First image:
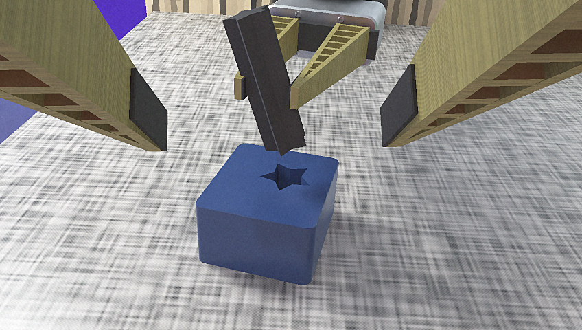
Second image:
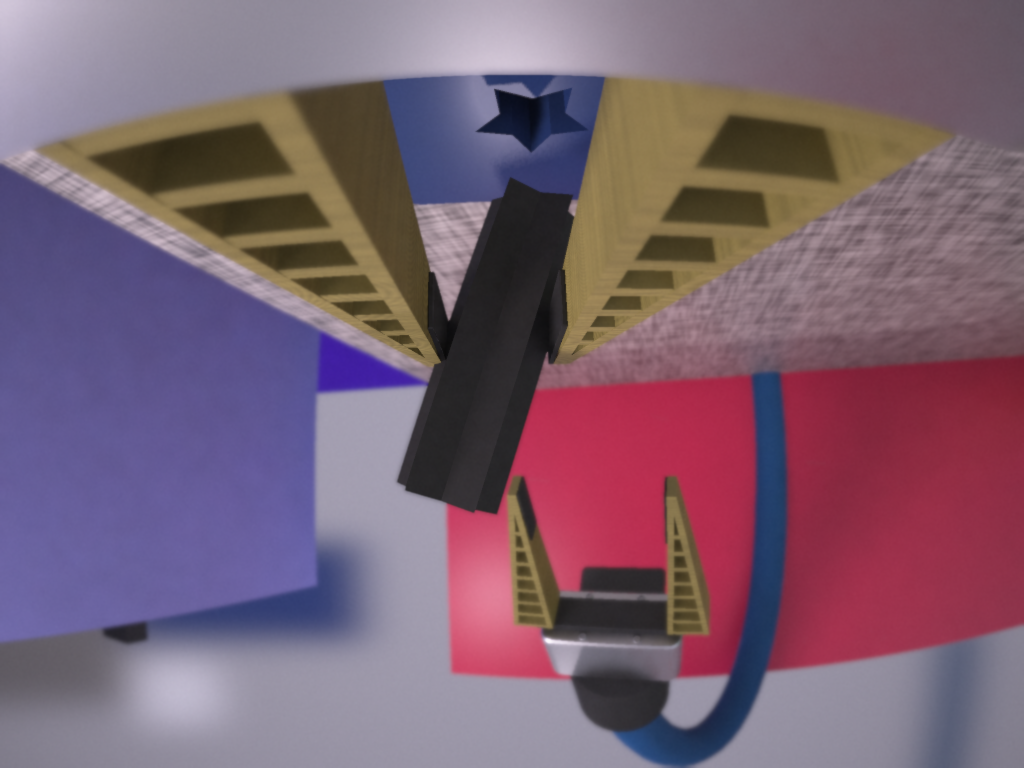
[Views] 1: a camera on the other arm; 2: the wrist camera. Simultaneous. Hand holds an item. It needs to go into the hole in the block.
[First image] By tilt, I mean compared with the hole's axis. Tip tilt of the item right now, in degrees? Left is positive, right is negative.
-18°
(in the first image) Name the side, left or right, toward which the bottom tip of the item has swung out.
right
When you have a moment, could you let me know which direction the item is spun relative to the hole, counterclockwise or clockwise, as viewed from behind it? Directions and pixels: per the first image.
Clockwise
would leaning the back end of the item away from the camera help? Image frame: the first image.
no
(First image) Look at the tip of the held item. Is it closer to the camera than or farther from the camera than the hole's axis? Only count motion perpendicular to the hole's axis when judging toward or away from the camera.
closer
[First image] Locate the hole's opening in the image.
[286, 176]
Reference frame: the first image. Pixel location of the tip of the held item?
[287, 145]
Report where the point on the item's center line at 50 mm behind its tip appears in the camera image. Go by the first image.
[264, 70]
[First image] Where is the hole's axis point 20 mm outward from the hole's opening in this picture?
[288, 150]
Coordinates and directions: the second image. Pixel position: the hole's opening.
[532, 119]
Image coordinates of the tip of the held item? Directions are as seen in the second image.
[539, 205]
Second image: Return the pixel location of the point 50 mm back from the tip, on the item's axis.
[483, 374]
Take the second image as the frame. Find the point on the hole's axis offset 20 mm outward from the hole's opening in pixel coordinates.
[535, 175]
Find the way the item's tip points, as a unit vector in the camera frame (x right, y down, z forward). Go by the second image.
[0.29, -0.94, 0.15]
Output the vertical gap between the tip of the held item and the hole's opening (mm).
26.7 mm
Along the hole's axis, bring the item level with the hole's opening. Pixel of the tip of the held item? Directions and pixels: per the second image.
[535, 129]
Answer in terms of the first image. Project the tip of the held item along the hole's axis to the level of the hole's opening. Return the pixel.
[286, 180]
